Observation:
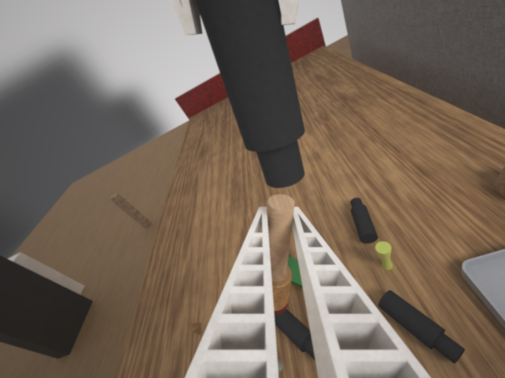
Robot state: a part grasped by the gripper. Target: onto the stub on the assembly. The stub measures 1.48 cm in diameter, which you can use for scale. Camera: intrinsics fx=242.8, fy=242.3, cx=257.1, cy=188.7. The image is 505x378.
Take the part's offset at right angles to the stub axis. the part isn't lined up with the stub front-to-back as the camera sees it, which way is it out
forward, toward the camera

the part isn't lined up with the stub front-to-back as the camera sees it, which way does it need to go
back, away from the camera

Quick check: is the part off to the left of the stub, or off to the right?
It's off to the right.

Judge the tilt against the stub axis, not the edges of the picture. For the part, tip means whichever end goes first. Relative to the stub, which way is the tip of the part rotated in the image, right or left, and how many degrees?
Right, 17 degrees

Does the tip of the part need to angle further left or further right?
Further left
